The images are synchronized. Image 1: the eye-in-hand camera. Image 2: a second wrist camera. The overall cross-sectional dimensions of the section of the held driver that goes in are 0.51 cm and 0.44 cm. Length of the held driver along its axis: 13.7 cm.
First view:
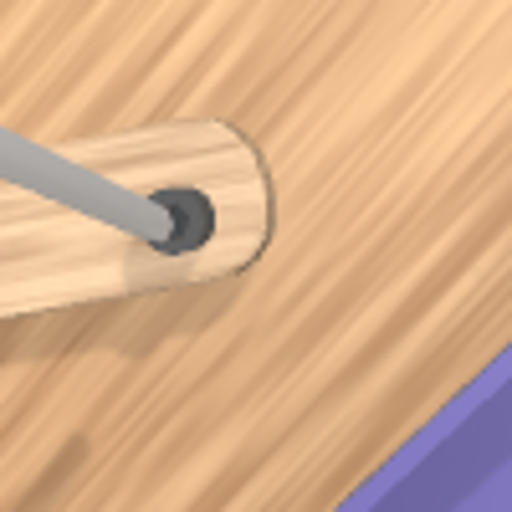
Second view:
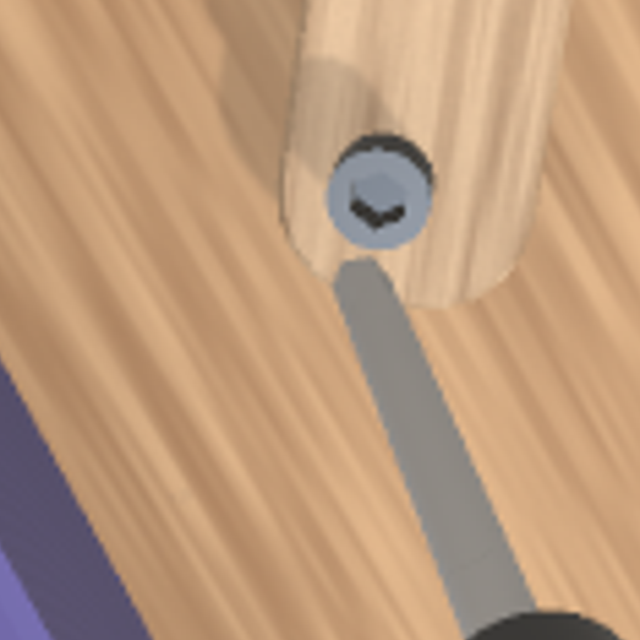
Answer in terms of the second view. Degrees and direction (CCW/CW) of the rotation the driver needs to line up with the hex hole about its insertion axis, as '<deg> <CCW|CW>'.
14 CCW
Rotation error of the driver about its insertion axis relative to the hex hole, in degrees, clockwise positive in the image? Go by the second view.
+14
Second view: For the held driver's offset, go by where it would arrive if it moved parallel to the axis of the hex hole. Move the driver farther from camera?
No
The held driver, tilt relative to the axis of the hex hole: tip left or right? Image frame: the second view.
Left
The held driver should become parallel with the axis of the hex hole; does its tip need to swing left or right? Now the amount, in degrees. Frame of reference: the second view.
Right, 12 deg
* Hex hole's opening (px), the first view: (170, 221)
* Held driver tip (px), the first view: (157, 225)
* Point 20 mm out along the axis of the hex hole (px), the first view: (129, 230)
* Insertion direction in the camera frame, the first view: [0.41, 0.05, 0.91]
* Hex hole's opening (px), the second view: (378, 200)
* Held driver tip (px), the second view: (360, 281)
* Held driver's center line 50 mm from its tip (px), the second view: (453, 507)
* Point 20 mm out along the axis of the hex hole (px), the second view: (362, 259)
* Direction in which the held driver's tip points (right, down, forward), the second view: [-0.25, -0.31, 0.92]
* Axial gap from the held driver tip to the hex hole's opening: 1.7 cm
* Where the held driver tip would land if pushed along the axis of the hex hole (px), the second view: (373, 230)
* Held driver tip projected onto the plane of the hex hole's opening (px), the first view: (190, 217)
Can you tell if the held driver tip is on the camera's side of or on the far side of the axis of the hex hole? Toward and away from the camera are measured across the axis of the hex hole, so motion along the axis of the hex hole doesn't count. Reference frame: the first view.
Camera's side
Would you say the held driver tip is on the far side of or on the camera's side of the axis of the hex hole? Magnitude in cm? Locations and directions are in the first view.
Camera's side, 0.3 cm
